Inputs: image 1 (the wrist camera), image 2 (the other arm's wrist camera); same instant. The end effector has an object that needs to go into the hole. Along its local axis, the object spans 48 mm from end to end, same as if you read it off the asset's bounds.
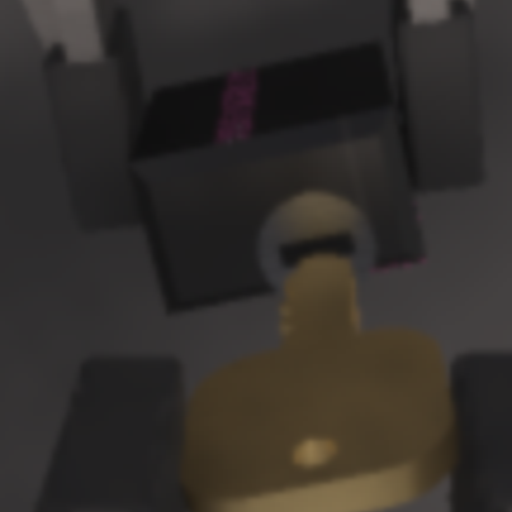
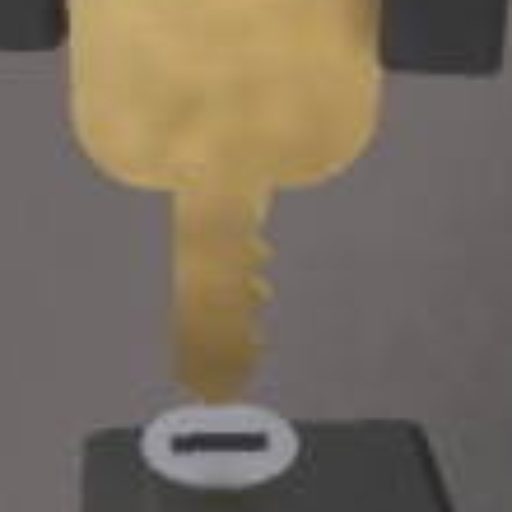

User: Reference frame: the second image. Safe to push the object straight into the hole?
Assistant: Yes. It's lined up and straight, so guide it straight in.
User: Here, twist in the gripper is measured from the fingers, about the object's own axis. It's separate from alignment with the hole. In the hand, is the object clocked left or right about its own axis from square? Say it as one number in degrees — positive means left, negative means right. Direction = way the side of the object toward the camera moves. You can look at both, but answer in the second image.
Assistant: -12
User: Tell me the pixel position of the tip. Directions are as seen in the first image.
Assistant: (316, 266)
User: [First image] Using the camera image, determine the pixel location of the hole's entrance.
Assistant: (316, 249)
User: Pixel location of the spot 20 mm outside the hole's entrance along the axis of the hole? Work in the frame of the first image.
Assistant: (317, 325)
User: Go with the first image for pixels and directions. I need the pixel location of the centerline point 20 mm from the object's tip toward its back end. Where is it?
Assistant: (317, 347)
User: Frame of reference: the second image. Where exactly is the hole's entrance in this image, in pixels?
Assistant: (220, 442)
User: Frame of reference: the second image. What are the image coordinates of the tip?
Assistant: (221, 399)
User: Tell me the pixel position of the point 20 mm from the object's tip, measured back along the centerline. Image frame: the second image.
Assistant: (224, 201)
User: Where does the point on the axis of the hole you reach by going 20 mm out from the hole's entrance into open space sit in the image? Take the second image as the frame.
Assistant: (222, 250)
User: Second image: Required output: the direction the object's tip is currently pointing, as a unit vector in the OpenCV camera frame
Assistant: [-0.02, 0.93, 0.38]
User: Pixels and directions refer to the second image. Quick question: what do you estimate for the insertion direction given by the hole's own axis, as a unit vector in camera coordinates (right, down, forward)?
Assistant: [-0.02, 0.93, 0.38]
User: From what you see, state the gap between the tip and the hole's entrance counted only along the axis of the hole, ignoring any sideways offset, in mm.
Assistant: 5
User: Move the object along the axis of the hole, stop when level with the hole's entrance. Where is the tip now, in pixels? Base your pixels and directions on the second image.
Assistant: (220, 442)
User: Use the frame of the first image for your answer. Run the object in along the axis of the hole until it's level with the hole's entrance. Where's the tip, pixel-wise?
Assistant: (316, 249)
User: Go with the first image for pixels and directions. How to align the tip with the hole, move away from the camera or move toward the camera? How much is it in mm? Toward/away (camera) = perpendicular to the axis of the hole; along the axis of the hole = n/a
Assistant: 0 mm
